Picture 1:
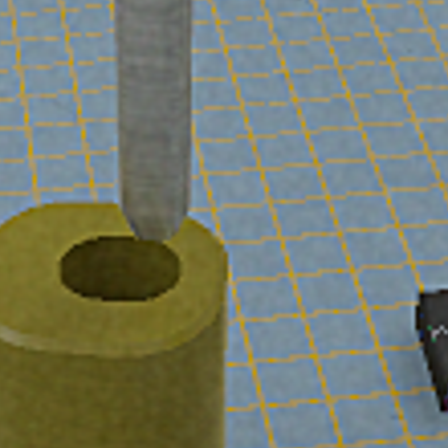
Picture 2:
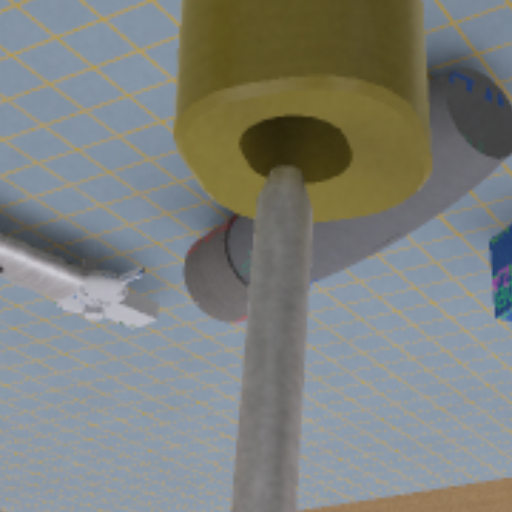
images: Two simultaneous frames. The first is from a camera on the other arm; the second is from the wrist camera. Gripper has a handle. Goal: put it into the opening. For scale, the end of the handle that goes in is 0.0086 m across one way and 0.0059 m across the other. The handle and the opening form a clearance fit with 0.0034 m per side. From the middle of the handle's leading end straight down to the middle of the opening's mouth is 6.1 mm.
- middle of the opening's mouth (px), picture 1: (120, 268)
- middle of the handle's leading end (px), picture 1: (154, 232)
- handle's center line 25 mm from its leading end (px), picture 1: (153, 44)
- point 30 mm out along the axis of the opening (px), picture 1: (112, 57)
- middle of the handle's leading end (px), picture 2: (287, 177)
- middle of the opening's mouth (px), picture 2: (296, 151)
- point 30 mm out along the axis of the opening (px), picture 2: (295, 392)
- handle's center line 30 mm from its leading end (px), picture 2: (269, 435)
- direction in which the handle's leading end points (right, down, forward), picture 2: [0.05, -0.89, 0.46]
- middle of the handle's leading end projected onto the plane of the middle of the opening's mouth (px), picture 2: (288, 131)
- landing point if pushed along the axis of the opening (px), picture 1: (155, 271)
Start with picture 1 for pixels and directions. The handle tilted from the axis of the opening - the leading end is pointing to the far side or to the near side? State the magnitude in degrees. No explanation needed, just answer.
near side, 3°
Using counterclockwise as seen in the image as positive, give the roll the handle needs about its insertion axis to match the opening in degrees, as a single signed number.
6
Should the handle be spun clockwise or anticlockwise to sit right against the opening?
anticlockwise
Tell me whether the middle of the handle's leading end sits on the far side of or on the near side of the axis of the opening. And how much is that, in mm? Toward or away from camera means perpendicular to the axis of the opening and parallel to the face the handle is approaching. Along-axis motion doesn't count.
near side, 1 mm
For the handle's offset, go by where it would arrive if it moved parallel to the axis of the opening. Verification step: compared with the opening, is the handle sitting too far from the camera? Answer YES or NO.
NO
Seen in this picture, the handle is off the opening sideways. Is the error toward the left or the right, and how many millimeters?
Toward the right, 4 mm
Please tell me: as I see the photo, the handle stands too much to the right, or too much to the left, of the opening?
Too much to the right
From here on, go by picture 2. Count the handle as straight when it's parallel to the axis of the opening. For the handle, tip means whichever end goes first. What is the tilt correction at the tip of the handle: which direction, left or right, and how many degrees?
Left, 3°
